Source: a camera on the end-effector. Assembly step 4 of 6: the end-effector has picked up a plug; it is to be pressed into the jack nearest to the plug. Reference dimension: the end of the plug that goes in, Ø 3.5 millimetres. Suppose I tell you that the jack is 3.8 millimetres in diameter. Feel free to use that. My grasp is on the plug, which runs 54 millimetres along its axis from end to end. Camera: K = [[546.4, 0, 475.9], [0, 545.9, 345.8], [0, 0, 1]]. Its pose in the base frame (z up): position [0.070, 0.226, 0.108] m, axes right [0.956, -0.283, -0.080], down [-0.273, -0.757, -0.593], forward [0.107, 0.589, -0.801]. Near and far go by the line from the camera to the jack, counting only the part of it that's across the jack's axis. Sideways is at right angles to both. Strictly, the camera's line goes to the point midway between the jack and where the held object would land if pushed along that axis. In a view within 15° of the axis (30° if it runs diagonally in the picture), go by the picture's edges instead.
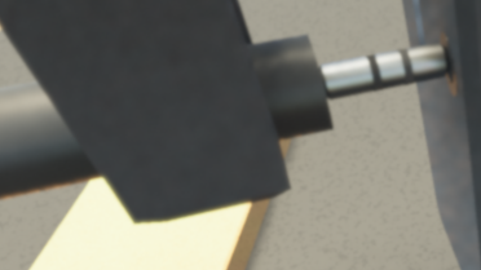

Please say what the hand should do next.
Swing the plug's tail end 5° to the far side, pivoting on its tip. Shift the plug 1 mm toward the bottom of the picture. Then push it straight in.
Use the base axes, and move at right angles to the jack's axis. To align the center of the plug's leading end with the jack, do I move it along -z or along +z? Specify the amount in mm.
-z, 1 mm
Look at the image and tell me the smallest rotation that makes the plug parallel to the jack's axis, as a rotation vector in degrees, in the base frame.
[0, -3, -4]
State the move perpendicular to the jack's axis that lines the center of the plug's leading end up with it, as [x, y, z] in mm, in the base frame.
[0.0, -0.2, -0.6]
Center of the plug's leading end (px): x=445, y=59
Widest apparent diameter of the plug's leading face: 25 px
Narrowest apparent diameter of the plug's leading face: 6 px
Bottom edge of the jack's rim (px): x=452, y=83
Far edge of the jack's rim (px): x=445, y=65
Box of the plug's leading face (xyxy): [442, 47, 448, 71]
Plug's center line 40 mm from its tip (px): x=56, y=135
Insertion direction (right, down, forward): [0.96, -0.27, 0.11]
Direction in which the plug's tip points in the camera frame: [0.94, -0.28, 0.19]
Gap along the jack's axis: 0 mm
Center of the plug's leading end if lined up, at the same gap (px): x=446, y=65
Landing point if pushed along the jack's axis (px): x=447, y=58
